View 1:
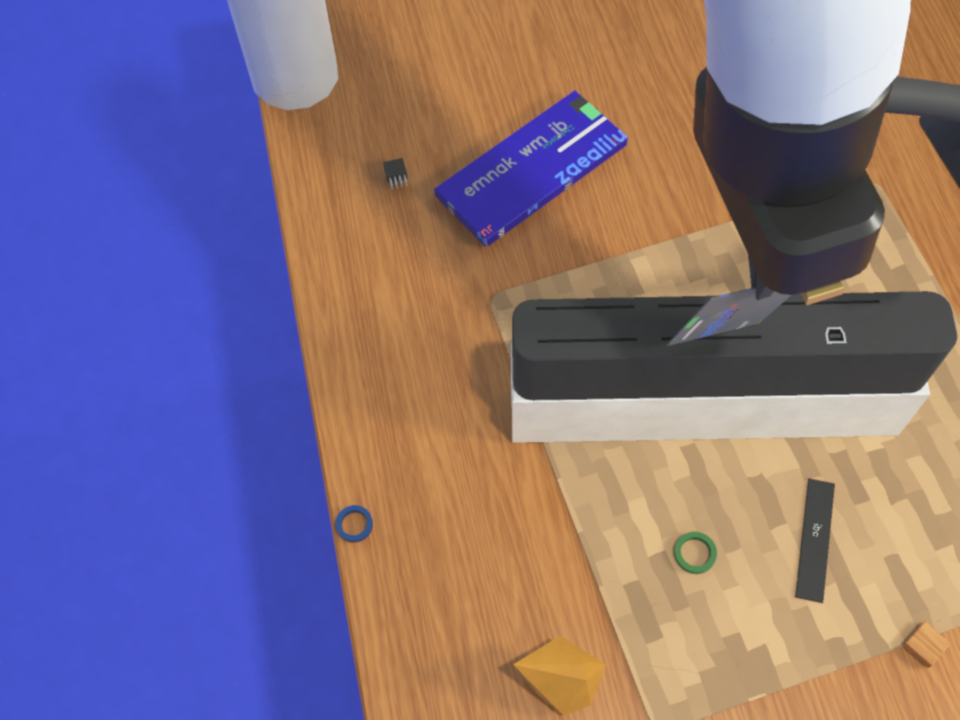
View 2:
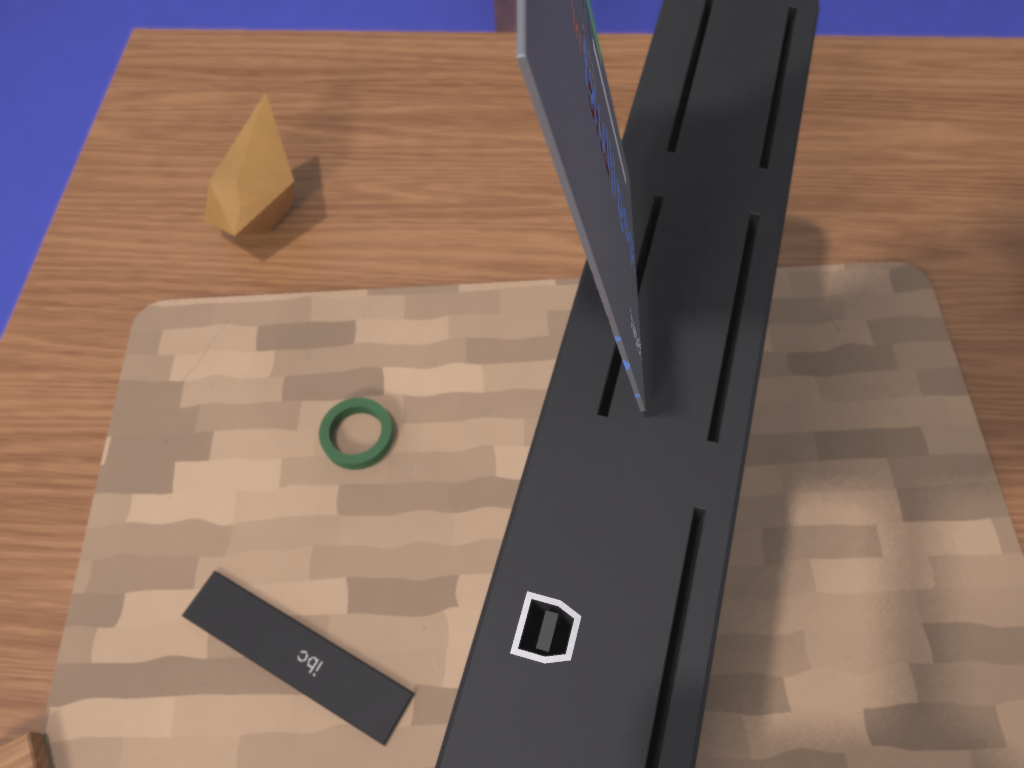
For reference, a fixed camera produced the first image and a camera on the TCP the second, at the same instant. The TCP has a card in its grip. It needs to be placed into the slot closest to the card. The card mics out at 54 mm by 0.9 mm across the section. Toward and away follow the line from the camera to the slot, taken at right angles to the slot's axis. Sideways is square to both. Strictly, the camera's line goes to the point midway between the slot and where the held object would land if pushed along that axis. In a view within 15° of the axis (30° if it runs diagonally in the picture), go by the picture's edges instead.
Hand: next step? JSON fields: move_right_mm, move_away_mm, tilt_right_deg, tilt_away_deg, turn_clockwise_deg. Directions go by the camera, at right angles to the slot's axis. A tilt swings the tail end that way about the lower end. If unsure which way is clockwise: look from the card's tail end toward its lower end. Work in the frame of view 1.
{"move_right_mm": -0.3, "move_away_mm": -0.1, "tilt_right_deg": -10, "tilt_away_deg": 9, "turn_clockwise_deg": 15}
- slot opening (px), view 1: [710, 337]
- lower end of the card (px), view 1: [712, 334]
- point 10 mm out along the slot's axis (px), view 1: [713, 329]
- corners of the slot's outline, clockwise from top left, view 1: [661, 337], [759, 335], [760, 338], [662, 340]
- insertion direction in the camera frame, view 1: [0.03, 0.44, 0.90]
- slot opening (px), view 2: [633, 297]
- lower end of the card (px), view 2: [634, 286]
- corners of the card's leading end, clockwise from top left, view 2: [625, 183], [630, 182], [645, 404], [640, 404]
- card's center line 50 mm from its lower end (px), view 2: [586, 108]
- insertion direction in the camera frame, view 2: [0.04, 0.47, 0.88]
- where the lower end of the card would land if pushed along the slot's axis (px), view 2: [632, 298]
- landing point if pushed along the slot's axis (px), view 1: [711, 337]
